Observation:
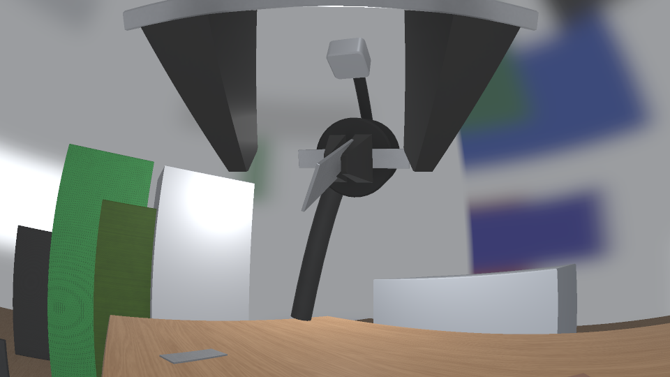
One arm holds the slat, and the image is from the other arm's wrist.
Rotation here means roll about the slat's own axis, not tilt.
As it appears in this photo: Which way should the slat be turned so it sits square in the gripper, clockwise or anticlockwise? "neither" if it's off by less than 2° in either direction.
anticlockwise

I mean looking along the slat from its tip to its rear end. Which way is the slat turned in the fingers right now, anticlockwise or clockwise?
clockwise

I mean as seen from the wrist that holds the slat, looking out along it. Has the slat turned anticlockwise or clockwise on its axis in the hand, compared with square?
anticlockwise
